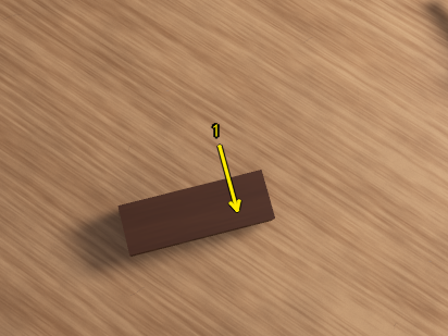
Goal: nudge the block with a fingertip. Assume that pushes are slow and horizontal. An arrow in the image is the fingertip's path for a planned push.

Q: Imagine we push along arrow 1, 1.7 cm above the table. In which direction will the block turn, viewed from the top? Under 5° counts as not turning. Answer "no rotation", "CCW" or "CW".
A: CW
